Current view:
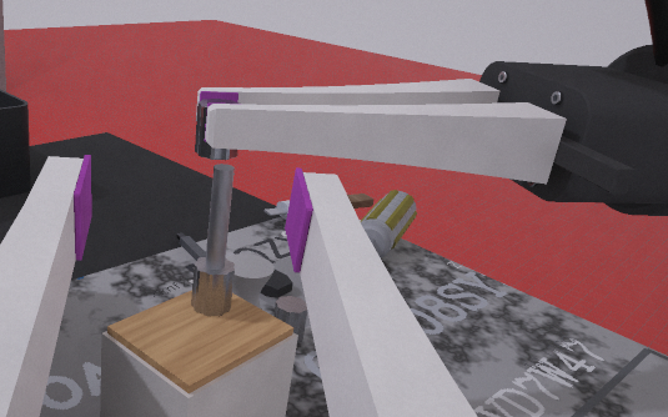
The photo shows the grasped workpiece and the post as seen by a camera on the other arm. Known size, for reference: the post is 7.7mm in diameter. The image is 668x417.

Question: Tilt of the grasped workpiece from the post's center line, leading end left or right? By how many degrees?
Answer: 1 degree right
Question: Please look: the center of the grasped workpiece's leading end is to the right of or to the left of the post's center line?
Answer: Left
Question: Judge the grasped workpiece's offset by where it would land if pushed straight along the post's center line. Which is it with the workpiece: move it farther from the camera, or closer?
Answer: Move it closer to the camera, 4.2 mm.
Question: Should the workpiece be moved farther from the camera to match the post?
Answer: No
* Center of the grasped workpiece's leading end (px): (216, 153)
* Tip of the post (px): (224, 167)
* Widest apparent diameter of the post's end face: 21 px
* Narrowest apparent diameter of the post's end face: 7 px
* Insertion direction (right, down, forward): [-0.07, 0.92, 0.39]
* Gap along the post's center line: 3.8 mm
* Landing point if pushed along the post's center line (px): (215, 162)
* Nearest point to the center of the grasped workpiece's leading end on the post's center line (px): (225, 157)
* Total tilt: 1 degree
